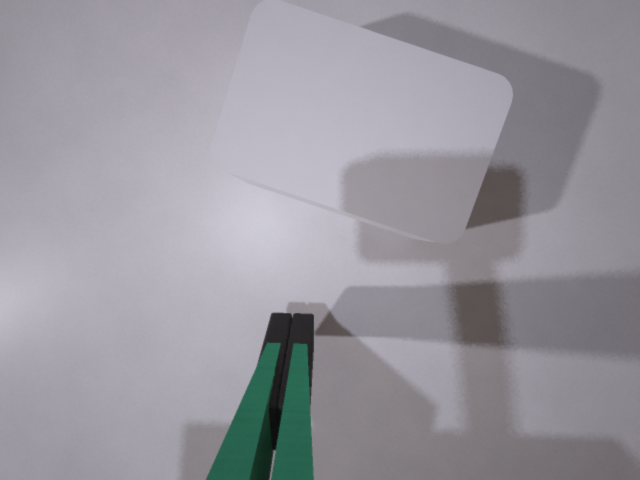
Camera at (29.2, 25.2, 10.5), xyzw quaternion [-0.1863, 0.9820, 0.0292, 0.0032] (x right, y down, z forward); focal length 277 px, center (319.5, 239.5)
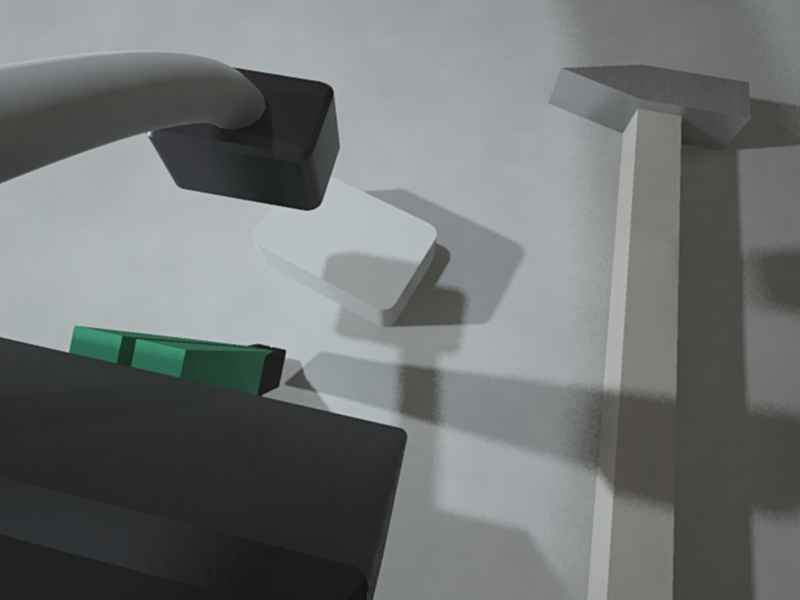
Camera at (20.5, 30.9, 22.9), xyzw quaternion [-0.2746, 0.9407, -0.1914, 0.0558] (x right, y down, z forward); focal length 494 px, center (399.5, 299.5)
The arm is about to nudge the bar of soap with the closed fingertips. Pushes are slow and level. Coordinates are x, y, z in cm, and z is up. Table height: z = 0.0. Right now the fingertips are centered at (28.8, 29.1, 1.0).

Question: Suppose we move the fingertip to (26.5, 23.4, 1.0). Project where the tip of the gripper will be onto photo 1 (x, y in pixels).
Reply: (419, 203)

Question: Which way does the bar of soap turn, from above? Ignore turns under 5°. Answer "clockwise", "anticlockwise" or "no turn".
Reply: anticlockwise
